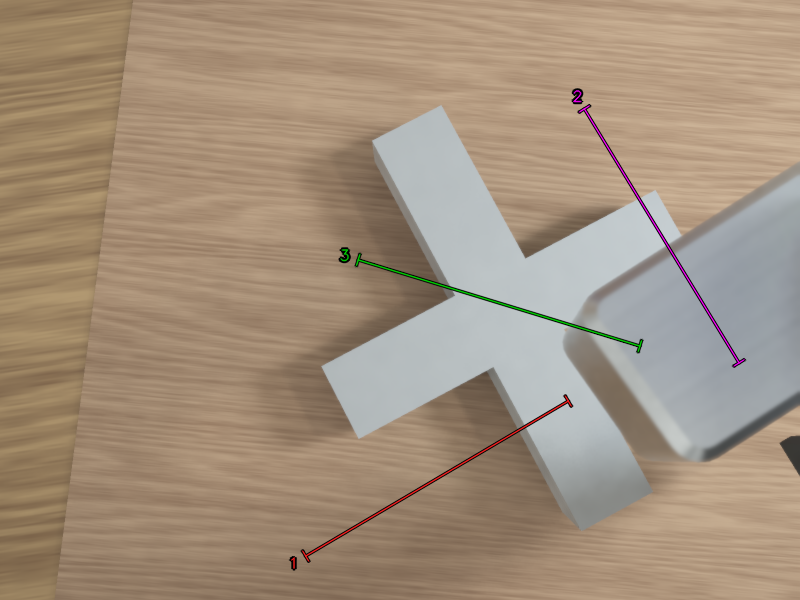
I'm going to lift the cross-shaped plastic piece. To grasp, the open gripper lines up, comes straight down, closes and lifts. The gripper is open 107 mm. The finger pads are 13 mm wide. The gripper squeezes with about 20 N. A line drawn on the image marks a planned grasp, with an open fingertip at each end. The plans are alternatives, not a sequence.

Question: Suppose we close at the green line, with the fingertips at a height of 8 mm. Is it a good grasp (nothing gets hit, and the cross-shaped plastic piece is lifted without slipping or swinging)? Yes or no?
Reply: Yes

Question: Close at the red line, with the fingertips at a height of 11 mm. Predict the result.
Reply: A finger hits the cross-shaped plastic piece on the way in.
